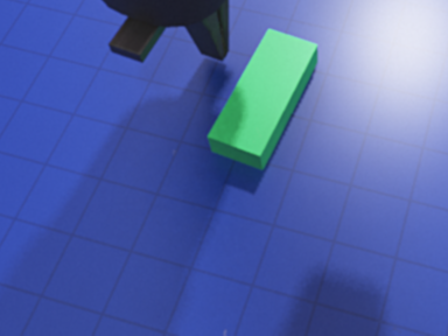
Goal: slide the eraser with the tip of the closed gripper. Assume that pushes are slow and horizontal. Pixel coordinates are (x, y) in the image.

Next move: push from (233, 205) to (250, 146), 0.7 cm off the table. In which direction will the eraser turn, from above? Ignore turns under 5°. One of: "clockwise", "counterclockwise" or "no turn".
no turn
